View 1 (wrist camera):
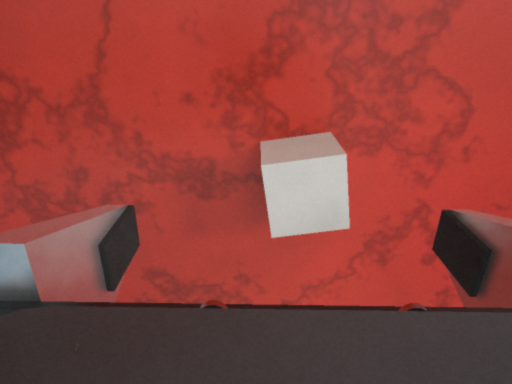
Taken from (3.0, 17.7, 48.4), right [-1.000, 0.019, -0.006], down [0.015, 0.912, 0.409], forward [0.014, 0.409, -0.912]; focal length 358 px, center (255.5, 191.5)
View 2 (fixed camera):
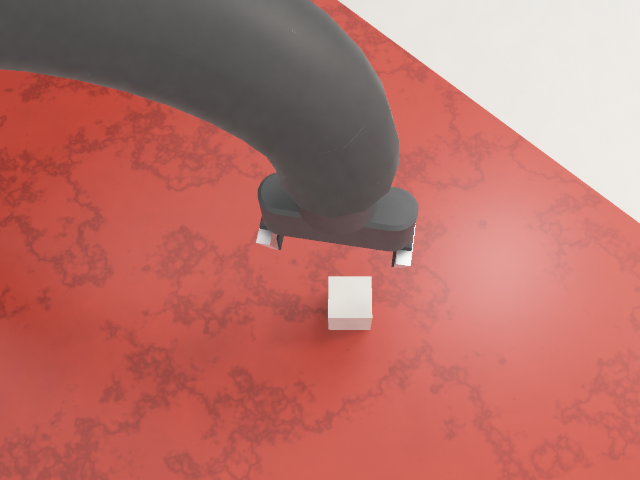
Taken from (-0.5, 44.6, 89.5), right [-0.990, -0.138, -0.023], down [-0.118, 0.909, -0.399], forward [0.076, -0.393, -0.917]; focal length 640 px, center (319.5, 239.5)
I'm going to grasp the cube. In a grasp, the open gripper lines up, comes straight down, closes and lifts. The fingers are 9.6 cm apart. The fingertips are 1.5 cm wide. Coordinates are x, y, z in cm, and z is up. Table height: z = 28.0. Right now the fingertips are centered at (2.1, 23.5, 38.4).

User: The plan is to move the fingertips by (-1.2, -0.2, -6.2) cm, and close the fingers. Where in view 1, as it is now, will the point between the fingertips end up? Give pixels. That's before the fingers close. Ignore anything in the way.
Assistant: (302, 158)

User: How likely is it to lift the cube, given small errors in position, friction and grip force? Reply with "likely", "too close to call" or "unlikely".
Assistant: too close to call

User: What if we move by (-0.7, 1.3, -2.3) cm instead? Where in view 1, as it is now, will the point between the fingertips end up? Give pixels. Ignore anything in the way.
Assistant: (300, 228)

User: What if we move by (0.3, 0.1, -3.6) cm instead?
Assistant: (273, 185)

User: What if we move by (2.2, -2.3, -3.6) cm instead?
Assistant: (224, 129)

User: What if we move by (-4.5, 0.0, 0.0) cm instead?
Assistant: (428, 225)

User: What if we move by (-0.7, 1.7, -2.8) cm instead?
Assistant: (298, 228)

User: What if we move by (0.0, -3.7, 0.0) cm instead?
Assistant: (289, 111)

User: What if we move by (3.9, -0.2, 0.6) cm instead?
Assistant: (162, 232)

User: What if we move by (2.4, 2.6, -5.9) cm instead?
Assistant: (230, 214)
